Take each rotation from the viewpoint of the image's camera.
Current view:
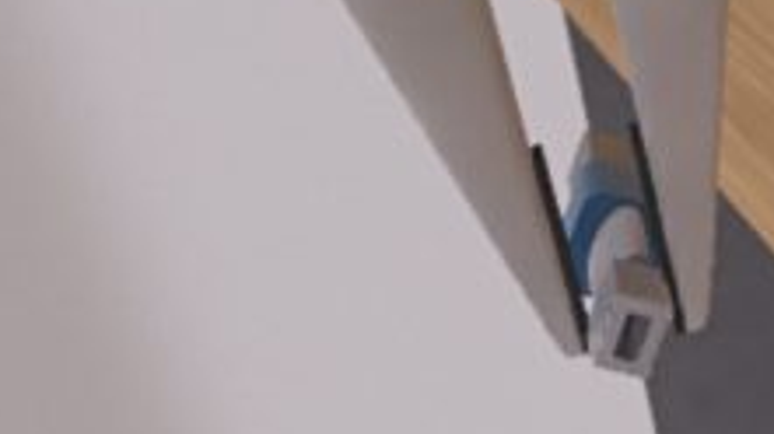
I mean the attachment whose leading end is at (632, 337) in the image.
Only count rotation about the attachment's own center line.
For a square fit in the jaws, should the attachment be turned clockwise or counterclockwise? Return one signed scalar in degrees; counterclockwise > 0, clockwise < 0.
31.1

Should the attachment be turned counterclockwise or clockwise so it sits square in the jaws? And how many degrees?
Counterclockwise, 31.1 deg
